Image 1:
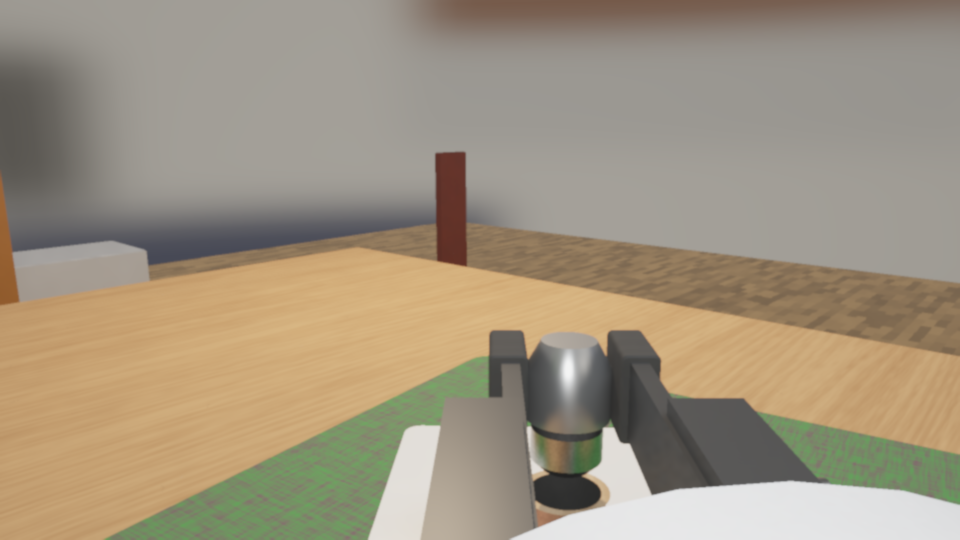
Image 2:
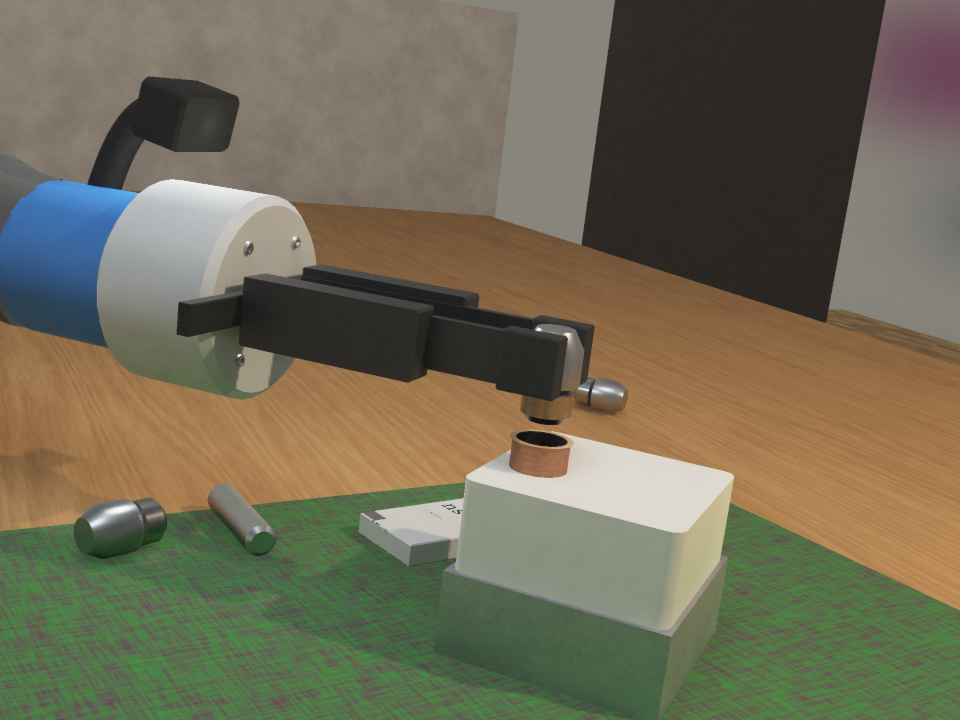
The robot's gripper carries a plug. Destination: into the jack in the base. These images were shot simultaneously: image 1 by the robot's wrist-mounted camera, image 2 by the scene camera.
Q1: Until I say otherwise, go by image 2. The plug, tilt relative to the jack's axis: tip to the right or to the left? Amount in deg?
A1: 0°
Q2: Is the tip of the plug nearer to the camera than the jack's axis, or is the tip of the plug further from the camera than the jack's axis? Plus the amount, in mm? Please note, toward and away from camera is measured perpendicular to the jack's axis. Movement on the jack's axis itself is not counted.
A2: 0.0 mm
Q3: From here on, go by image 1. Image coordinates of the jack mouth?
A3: (565, 490)
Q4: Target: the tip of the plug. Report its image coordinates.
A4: (565, 465)
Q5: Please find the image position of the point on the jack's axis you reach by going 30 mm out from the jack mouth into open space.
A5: (567, 383)
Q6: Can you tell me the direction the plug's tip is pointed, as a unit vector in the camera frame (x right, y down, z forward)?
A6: [0.00, 0.98, 0.21]
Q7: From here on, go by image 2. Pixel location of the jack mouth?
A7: (541, 438)
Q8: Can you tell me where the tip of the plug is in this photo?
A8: (544, 419)
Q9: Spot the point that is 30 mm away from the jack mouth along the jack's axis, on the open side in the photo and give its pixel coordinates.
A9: (552, 359)
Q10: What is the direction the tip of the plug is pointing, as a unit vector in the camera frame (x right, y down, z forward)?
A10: [-0.11, 0.97, 0.22]
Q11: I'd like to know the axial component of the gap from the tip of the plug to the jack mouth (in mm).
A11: 7.3
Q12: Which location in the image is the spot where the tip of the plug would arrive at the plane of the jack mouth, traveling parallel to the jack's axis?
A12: (541, 438)
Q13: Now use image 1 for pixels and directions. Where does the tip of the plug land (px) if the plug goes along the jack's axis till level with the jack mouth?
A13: (565, 490)
